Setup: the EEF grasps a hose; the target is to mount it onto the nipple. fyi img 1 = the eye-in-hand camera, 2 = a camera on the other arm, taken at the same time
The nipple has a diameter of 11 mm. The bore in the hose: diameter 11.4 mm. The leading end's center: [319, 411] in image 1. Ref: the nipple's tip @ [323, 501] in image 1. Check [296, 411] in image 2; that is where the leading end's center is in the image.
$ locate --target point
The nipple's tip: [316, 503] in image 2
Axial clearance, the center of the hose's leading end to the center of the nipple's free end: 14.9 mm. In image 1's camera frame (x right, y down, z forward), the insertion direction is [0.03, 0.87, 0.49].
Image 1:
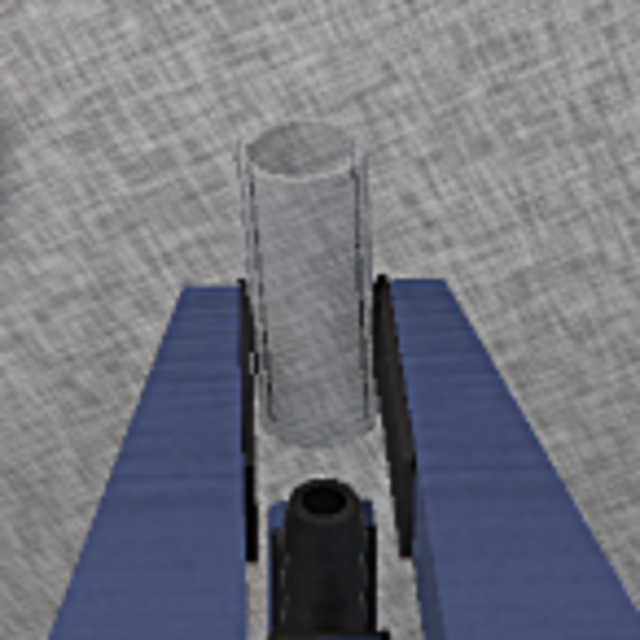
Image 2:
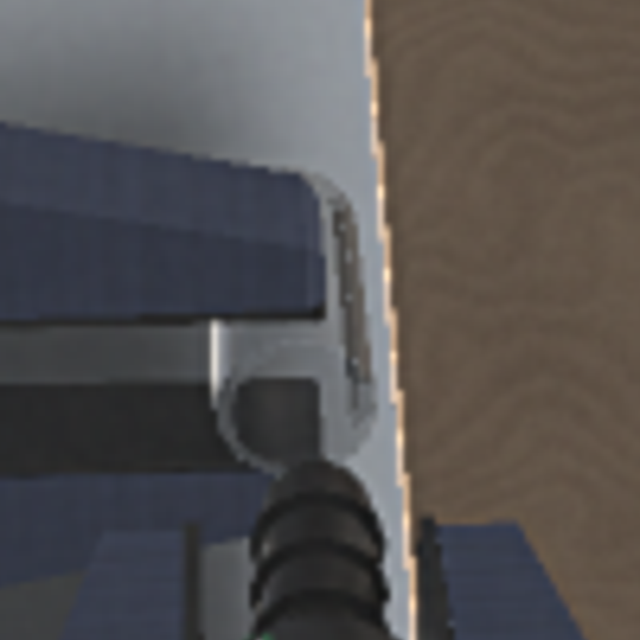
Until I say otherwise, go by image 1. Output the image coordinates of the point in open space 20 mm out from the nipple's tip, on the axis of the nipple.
[323, 368]
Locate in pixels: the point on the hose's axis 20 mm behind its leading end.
[309, 270]
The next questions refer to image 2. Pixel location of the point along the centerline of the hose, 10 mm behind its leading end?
[293, 356]
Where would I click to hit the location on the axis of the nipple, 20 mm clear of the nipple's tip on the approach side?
[313, 374]
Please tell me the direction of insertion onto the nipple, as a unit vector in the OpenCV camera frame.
[-0.03, 0.53, -0.85]
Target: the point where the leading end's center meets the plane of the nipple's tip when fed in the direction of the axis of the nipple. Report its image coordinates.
[297, 509]
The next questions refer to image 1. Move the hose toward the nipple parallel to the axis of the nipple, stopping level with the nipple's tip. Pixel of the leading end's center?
[320, 509]
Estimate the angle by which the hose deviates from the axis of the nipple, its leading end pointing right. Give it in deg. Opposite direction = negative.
3
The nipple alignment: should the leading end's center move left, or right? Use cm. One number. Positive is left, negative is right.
-0.05
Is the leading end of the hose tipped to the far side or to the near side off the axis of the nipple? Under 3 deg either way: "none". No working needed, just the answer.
none
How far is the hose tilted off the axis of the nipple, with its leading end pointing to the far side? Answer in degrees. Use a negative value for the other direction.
1
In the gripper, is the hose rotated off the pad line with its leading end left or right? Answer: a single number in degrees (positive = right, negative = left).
3
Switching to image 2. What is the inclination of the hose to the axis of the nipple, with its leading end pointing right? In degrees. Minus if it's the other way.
1
